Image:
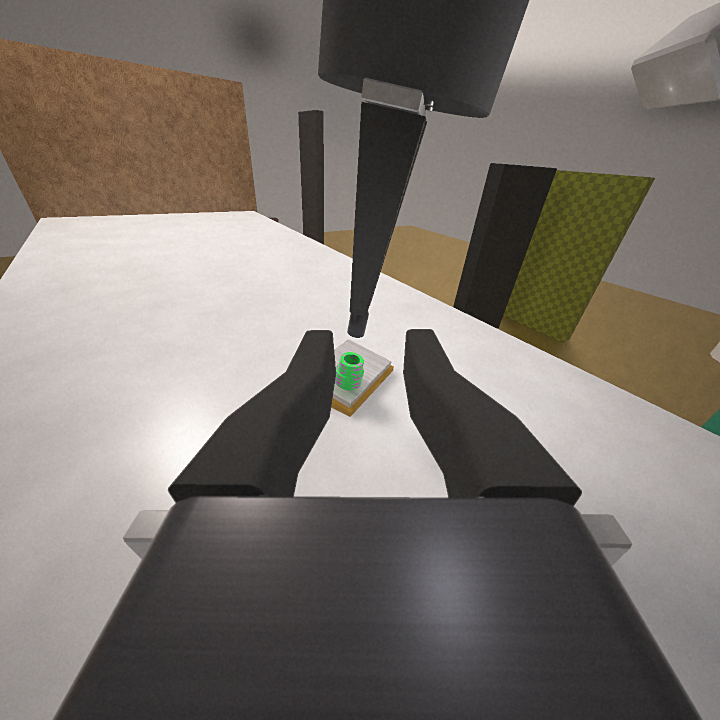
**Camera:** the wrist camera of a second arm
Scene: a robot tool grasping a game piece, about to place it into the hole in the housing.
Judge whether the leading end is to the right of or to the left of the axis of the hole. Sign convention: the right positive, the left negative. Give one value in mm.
-1

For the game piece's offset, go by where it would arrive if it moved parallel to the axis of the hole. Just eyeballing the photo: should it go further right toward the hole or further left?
It should go further right.

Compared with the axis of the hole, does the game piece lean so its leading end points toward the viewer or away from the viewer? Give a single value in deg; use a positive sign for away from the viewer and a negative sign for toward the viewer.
0

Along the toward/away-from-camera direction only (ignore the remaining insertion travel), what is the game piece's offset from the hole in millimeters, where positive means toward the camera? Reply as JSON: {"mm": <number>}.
{"mm": 5}

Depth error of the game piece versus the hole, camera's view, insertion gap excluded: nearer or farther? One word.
nearer

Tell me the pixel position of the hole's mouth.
(352, 359)

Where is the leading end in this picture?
(355, 333)

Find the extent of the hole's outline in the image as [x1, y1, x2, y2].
[344, 354, 360, 364]

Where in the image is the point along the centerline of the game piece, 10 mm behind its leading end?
(357, 322)

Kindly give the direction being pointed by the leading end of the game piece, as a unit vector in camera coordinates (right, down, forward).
[-0.18, 0.77, 0.61]

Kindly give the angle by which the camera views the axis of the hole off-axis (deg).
52

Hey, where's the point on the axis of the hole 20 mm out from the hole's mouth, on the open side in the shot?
(356, 340)

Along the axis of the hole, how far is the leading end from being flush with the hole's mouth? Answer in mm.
30 mm

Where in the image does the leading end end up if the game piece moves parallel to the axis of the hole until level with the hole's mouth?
(349, 362)

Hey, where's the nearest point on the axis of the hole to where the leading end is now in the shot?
(358, 330)
